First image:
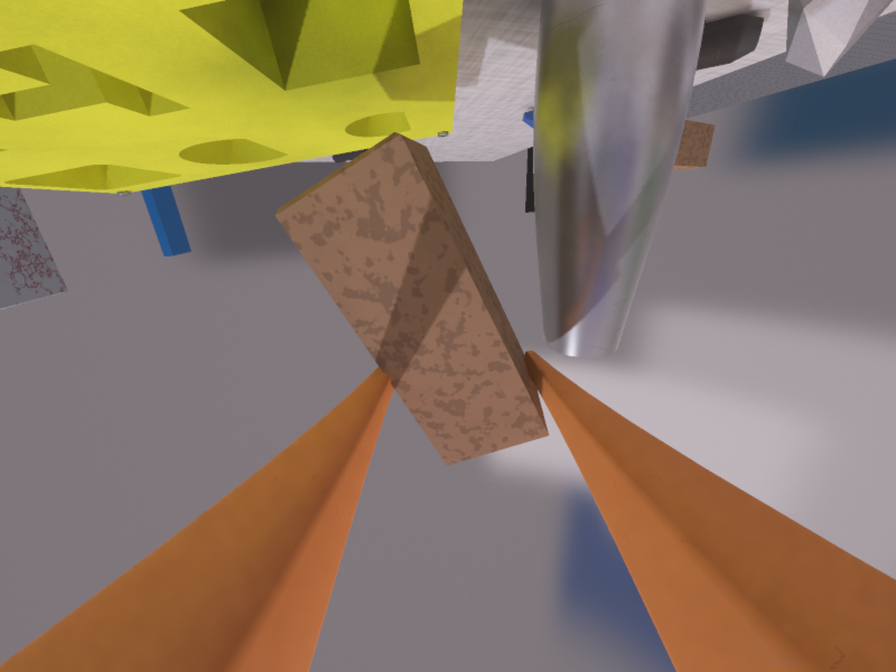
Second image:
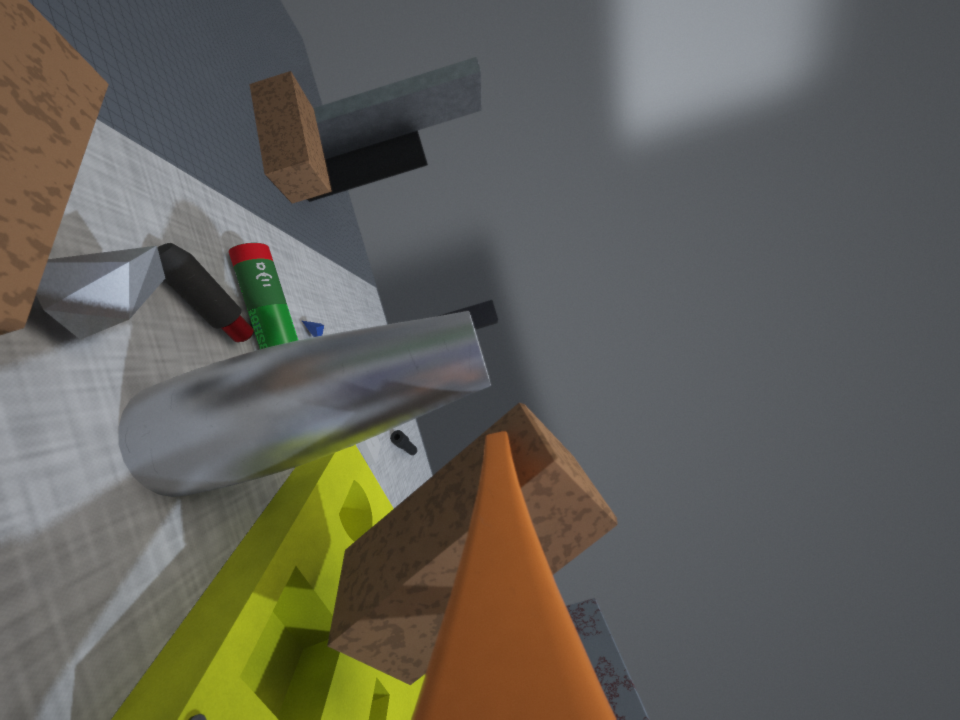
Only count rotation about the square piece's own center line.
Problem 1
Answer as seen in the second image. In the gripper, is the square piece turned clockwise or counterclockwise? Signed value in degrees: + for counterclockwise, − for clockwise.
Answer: 6.1

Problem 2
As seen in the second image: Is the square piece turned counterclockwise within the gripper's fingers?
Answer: Yes

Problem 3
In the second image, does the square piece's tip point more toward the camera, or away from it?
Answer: Away

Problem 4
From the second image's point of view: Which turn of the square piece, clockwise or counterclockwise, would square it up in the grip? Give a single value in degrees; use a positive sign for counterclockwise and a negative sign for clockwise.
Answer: -6.1
